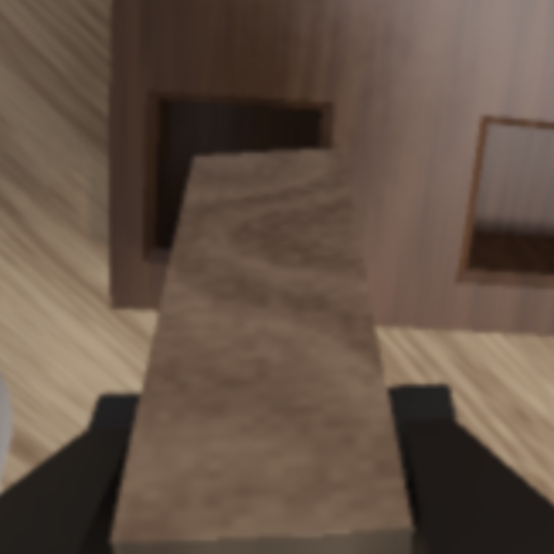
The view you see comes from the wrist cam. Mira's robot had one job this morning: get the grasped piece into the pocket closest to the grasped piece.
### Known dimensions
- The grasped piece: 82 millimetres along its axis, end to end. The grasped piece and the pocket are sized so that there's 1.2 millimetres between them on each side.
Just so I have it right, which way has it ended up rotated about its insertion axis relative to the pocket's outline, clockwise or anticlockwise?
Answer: Anticlockwise

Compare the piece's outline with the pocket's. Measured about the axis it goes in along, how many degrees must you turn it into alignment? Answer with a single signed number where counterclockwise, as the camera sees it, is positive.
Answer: -7 degrees

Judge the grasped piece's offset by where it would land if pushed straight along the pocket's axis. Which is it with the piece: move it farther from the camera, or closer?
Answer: Move it closer to the camera, 4.7 mm.

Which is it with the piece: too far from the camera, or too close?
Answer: Too far from the camera, 4.7 mm.

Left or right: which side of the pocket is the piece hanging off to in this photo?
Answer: right

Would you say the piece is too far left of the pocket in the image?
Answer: No
